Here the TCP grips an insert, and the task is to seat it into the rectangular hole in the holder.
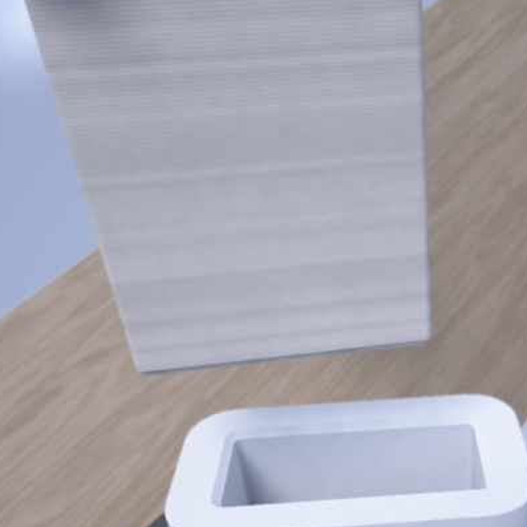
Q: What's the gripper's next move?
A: Twist the insert 6 degrees clockwise, as seen from its back end. Shift the insert 6.2 mm right and 3.5 mm to the near side. Then push it straight in.

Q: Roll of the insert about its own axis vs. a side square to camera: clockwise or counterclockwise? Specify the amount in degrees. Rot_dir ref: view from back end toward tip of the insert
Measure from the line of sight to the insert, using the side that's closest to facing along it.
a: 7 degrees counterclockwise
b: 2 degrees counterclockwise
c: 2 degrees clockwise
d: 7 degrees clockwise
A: c
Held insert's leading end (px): x=287, y=335
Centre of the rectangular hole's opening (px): x=354, y=457
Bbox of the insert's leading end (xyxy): [148, 299, 423, 376]
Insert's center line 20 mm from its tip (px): x=259, y=159
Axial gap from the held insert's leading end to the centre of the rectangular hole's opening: 16.6 mm
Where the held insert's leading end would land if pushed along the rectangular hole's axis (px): x=304, y=447
